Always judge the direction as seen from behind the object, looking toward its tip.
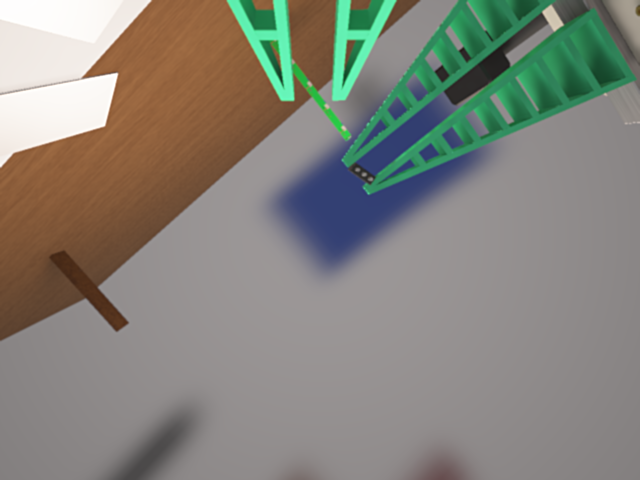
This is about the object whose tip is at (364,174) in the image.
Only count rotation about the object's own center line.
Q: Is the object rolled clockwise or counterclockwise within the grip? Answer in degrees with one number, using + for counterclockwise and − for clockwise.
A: -16
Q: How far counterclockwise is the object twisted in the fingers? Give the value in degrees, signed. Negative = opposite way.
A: -16
